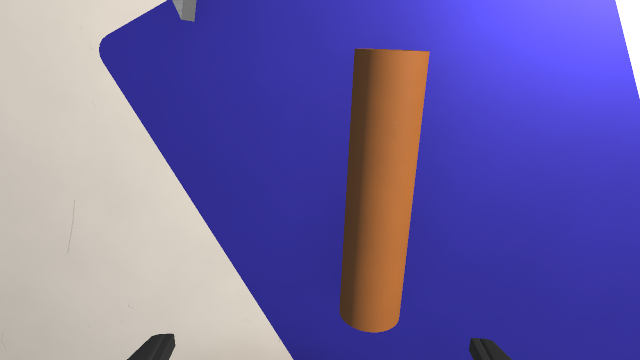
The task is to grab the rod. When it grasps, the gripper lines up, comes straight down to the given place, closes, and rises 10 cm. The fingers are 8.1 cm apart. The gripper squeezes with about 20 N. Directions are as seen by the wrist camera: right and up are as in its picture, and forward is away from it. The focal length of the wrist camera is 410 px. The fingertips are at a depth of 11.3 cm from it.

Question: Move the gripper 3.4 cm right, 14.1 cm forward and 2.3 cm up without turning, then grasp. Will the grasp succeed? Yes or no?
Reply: Yes

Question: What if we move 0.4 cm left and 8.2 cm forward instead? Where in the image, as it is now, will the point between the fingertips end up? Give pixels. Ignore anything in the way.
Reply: [312, 273]

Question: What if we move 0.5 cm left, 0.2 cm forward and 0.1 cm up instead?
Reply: [304, 333]
